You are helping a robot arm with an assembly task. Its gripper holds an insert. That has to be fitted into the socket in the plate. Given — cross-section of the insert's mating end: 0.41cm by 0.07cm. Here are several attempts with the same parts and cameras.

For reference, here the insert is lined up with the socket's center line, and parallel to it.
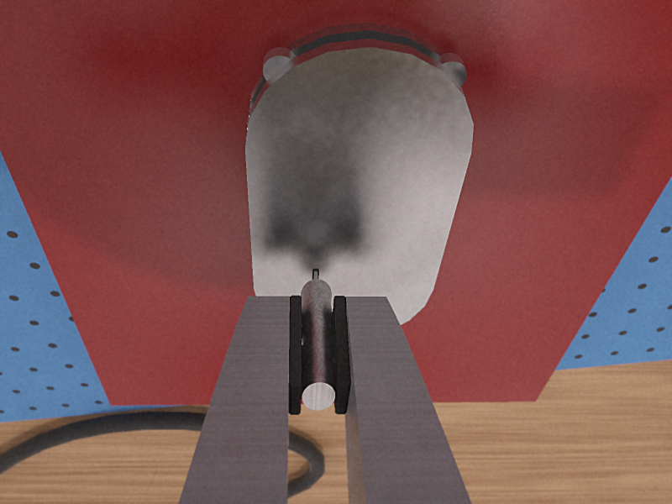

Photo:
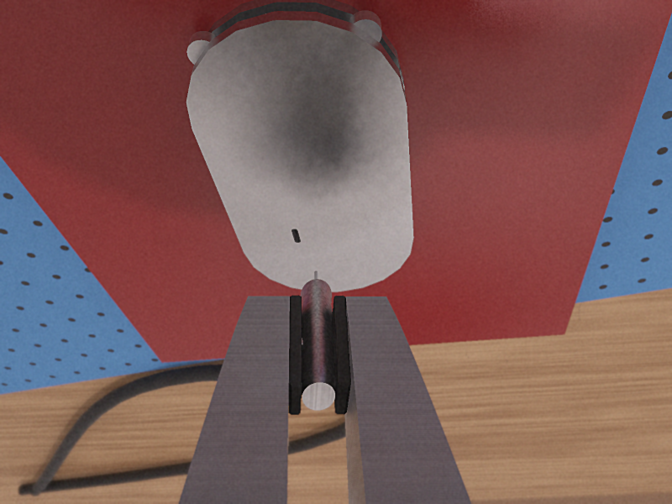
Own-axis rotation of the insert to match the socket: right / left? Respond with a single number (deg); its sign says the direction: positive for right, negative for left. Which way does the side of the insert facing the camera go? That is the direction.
-11
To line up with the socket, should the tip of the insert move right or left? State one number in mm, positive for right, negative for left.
-4.1
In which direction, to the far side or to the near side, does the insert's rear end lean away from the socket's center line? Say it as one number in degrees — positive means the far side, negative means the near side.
-5
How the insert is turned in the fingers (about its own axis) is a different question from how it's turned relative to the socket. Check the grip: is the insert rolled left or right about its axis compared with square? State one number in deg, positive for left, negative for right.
0
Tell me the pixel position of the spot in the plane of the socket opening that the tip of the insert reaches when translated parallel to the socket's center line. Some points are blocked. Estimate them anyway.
(316, 234)
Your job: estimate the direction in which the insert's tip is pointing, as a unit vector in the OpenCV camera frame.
[-0.04, -0.73, 0.68]

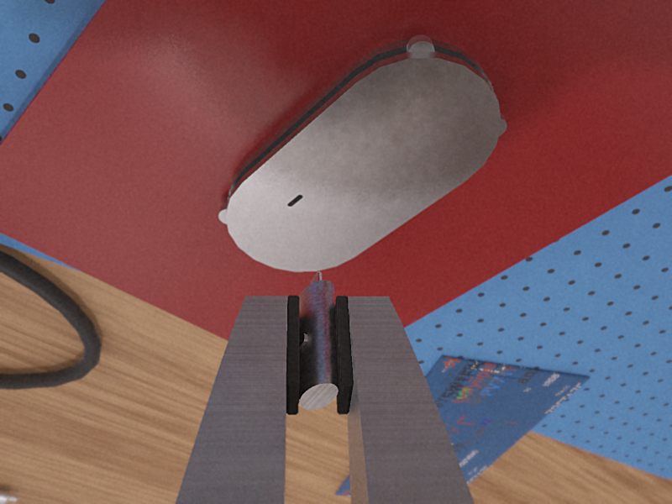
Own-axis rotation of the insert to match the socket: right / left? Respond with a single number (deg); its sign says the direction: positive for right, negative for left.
18
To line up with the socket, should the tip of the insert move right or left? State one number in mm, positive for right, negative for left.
-4.1
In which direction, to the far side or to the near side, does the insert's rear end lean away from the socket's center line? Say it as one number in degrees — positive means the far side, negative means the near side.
0
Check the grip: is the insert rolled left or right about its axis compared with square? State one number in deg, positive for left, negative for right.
-24
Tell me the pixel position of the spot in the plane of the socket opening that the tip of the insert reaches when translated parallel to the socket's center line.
(313, 187)
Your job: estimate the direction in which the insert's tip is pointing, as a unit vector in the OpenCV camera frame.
[-0.04, -0.73, 0.68]

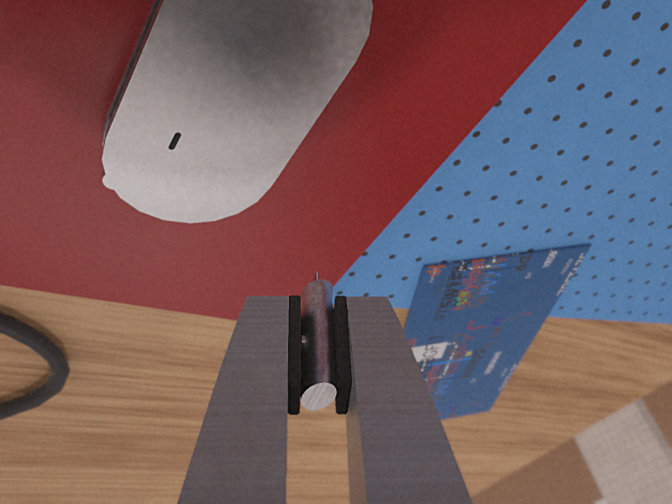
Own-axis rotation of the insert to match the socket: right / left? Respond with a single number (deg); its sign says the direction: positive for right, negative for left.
14
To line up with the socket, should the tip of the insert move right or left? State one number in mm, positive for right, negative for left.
-22.0
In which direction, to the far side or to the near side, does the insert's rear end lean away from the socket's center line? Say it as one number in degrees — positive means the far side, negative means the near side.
-4
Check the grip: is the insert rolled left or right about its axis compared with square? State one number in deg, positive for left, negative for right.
-14
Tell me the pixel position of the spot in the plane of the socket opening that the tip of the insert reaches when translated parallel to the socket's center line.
(290, 179)
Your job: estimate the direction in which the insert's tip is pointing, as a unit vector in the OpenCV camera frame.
[-0.04, -0.73, 0.68]

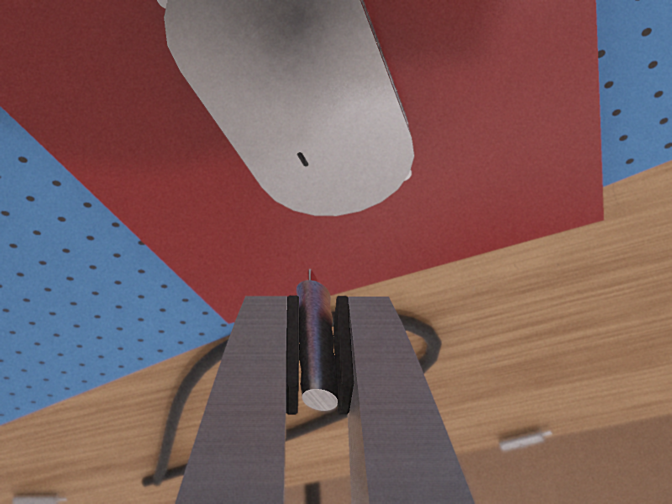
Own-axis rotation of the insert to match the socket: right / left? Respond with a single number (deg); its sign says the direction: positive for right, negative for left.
-2
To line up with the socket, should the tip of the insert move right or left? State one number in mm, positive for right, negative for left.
-0.6
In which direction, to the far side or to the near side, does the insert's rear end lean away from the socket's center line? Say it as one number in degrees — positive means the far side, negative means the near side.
0
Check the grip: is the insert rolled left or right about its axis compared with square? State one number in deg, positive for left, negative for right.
22
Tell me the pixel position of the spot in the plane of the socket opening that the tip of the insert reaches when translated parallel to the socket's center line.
(305, 165)
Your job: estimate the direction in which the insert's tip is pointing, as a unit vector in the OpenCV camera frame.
[-0.07, -0.78, 0.62]

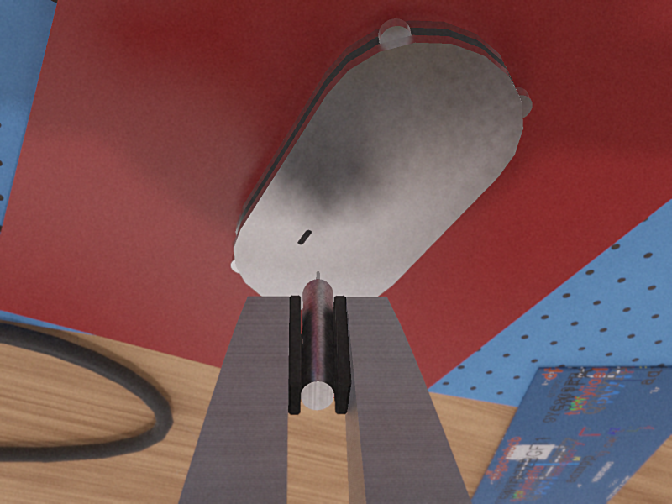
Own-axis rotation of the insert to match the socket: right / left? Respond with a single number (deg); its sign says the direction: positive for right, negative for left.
27
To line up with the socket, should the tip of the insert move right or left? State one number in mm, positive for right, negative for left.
-2.6
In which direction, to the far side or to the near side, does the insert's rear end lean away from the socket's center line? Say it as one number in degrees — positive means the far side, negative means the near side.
0
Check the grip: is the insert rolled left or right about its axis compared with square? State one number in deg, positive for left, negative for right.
1
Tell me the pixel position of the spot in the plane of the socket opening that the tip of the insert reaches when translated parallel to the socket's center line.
(317, 247)
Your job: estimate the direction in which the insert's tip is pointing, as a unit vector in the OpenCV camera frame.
[-0.02, -0.72, 0.69]

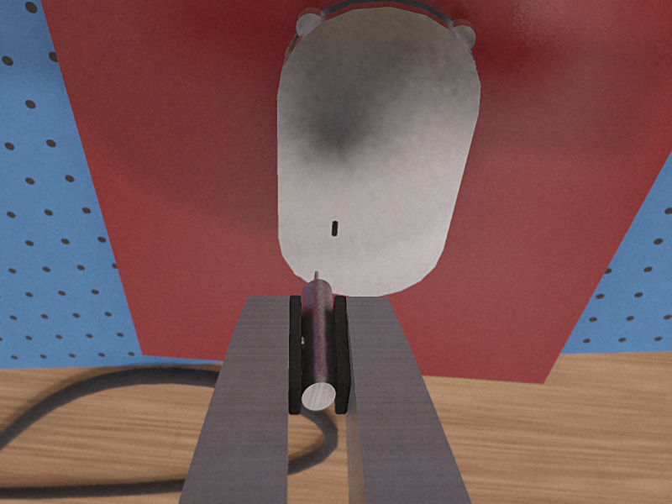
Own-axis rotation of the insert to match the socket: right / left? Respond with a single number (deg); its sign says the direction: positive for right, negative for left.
-6
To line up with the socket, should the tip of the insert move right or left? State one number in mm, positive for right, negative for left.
3.1
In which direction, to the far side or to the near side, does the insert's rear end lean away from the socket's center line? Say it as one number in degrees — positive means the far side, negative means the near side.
2
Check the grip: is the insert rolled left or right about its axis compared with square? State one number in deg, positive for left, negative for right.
-6
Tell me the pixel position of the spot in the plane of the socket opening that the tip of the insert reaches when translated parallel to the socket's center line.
(320, 223)
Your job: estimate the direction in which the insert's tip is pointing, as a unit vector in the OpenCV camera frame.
[-0.04, -0.73, 0.68]

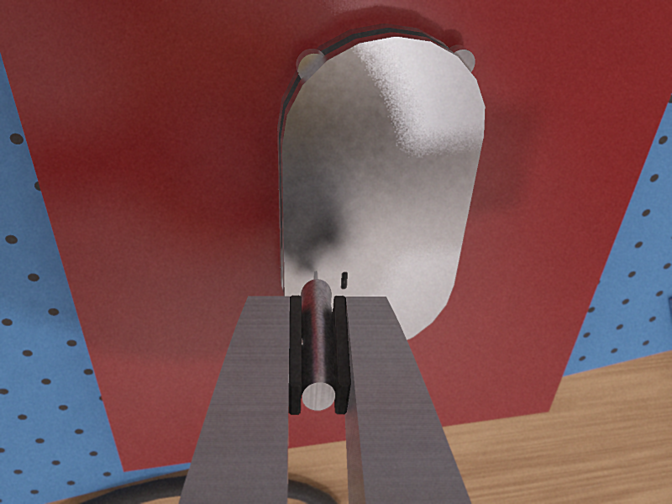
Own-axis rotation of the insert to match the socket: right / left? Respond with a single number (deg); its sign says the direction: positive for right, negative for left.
0
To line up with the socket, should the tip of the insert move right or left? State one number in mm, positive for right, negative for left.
5.2
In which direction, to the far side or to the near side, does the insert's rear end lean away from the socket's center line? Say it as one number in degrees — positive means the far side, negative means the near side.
8
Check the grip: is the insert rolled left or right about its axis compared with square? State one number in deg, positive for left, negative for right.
0
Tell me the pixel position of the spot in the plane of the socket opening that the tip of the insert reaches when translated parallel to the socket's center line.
(314, 271)
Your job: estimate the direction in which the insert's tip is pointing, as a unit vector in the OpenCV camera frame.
[-0.04, -0.73, 0.68]
